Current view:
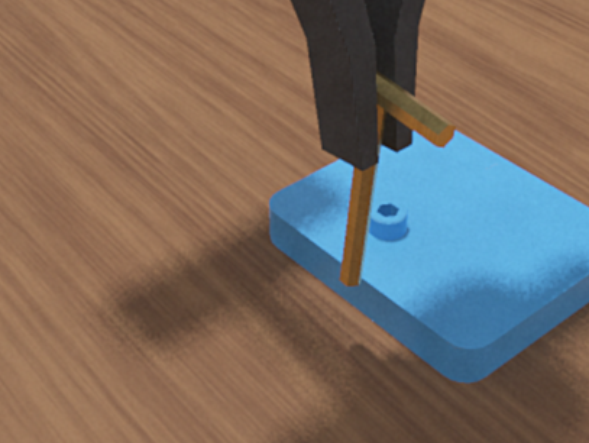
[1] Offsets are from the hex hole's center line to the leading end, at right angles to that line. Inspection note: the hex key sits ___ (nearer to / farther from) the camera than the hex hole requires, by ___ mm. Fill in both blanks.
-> Nearer to, 32 mm
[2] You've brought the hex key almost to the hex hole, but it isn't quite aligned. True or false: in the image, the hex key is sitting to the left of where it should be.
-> True
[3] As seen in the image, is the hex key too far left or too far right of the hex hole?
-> Too far left
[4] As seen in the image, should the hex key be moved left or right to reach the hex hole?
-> Right
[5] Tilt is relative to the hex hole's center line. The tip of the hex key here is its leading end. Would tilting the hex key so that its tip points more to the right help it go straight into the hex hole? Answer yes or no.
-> yes
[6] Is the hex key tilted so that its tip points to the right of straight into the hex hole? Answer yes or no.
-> no
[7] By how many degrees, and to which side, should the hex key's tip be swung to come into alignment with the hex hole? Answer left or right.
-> 4.3 degrees, right
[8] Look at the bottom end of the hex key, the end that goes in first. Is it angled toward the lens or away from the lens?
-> away
